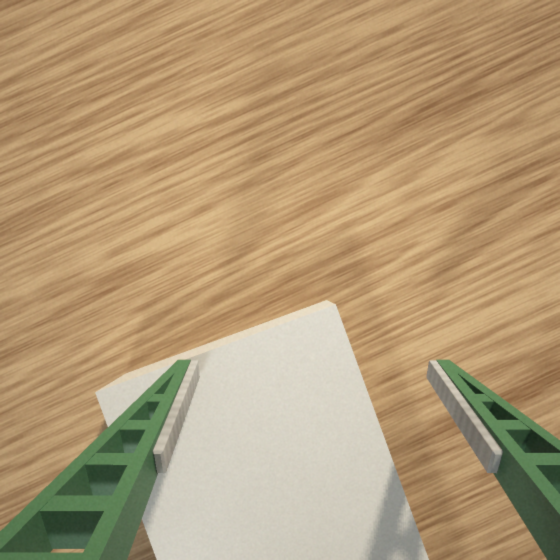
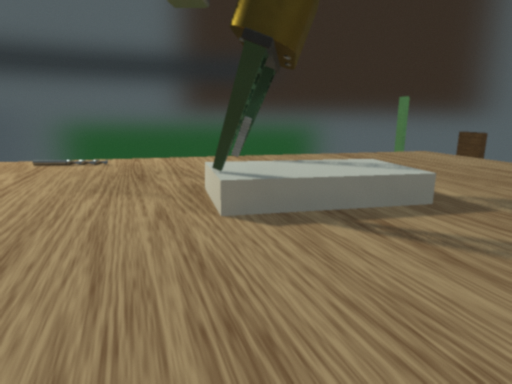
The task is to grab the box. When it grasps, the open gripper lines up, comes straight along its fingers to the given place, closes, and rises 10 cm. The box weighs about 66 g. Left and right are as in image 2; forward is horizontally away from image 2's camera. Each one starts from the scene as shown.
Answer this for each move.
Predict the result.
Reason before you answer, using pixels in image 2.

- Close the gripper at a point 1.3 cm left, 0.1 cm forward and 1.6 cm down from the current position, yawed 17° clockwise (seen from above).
Open fingertips: (186, 189) and (230, 174)
Their height above the table: 0.8 cm
Way in: clear.
The fingers overlap it by 1.6 cm from their tips.
They meet a corner or a slope.
That's too steep for friction to hold.
Answer: It slips out as the fingers close.

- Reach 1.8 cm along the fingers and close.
Open fingertips: (209, 192) and (227, 175)
Their height above the table: 0.7 cm
Way in: a finger hits the box at (221, 172).
Answer: A finger hits the box on the way in.
